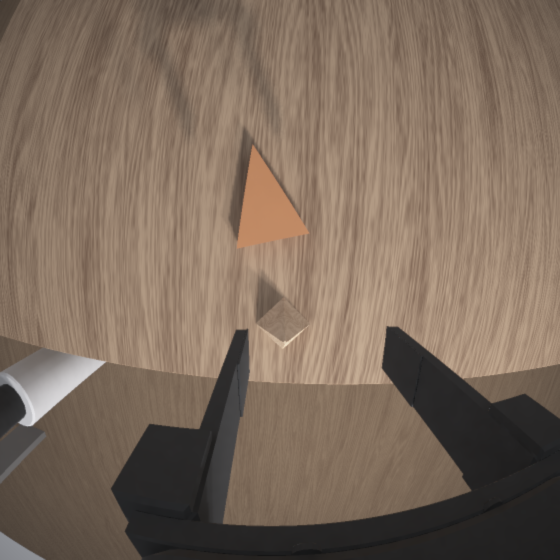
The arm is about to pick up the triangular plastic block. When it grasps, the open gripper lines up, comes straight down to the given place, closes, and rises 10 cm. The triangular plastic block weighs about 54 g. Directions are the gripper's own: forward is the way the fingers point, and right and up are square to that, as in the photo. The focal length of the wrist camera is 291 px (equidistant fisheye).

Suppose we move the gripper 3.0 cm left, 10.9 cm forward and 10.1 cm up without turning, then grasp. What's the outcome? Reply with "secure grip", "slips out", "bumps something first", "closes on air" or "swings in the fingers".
closes on air

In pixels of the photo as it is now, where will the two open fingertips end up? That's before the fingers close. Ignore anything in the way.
(223, 178) and (304, 178)

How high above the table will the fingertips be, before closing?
2.6 cm
